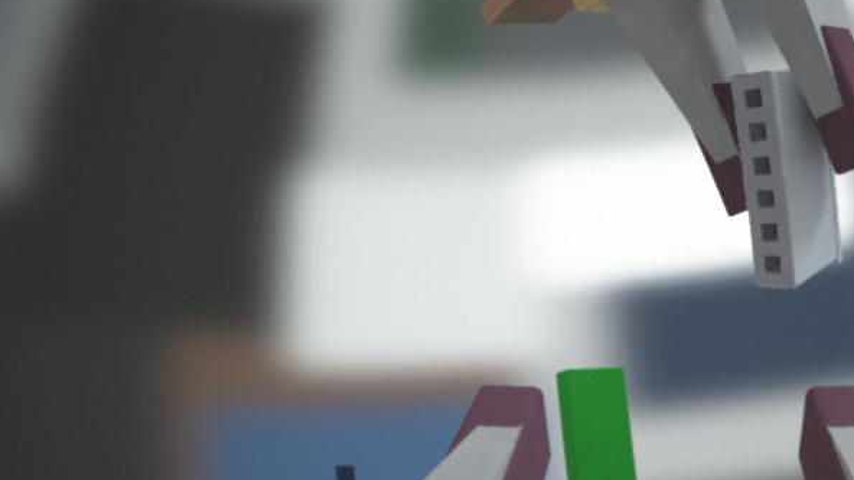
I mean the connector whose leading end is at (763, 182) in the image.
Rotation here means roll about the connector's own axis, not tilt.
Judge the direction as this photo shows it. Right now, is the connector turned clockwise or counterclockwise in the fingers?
clockwise

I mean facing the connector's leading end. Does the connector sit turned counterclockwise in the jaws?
no

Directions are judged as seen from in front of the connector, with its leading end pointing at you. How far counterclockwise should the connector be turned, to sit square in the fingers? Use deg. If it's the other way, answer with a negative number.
+18

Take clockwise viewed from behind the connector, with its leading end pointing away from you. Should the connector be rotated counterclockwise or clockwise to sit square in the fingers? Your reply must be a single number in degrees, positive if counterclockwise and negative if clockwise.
-18
